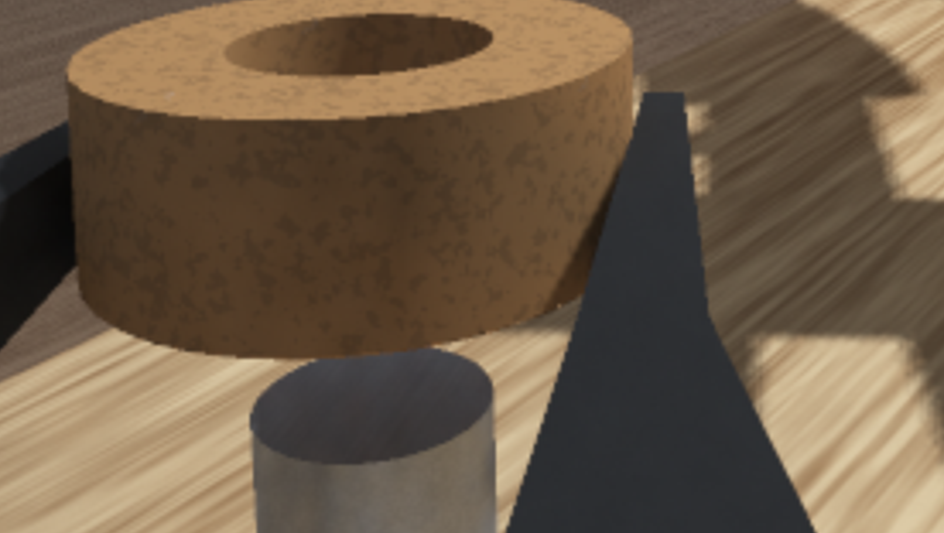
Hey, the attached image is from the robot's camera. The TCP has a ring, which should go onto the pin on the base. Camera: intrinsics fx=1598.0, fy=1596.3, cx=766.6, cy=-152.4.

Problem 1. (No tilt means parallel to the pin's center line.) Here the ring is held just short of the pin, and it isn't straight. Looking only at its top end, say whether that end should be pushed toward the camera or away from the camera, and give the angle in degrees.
Toward the camera, 2.5°
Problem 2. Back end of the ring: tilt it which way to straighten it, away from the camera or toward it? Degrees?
Toward the camera, 2.5°
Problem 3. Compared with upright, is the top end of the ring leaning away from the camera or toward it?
away
